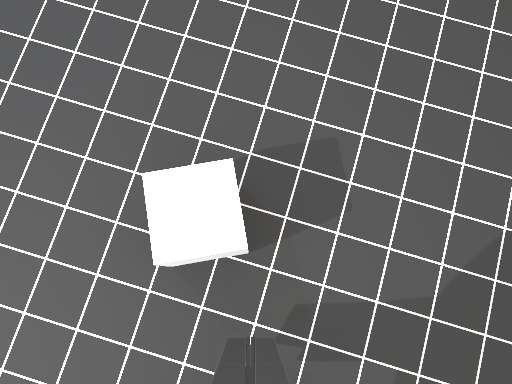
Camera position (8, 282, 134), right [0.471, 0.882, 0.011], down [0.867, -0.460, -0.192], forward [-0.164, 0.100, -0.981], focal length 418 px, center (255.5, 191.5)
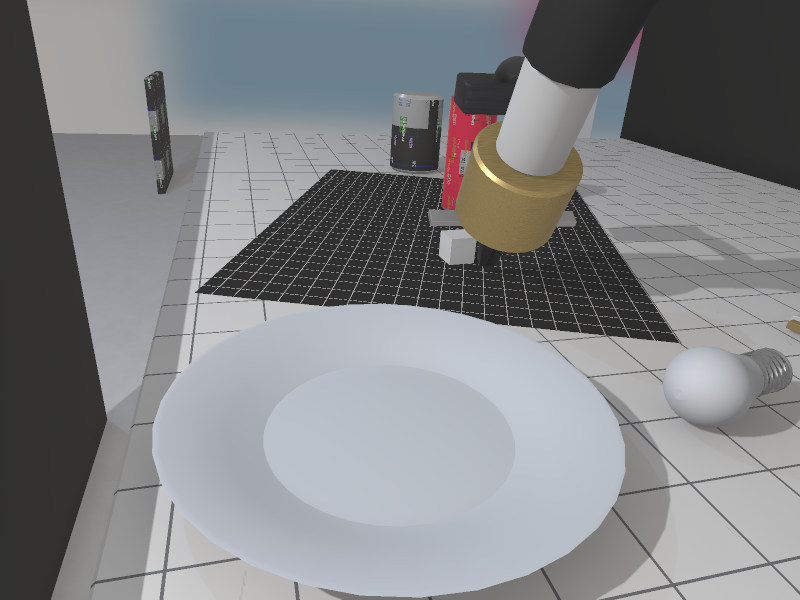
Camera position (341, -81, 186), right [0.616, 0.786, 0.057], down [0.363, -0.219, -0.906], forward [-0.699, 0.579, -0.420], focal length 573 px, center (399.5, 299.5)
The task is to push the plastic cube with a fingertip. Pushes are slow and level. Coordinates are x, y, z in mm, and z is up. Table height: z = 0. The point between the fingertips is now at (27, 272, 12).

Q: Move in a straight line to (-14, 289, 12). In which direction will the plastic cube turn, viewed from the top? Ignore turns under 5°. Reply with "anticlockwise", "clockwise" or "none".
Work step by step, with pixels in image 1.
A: The push goes from (250, 351) to (235, 194).
In image 1, it goes mostly up.
The center of mass is at (199, 216).
The push's line passes right of the center of mass.
Pushing up, right of the center of mass, turns it counterclockwise.
Answer: anticlockwise

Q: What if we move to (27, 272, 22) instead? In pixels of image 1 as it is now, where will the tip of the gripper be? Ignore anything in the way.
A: (250, 358)

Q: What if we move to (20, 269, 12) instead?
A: (227, 333)

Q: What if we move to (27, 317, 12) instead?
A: (386, 274)

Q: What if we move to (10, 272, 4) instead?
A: (223, 292)
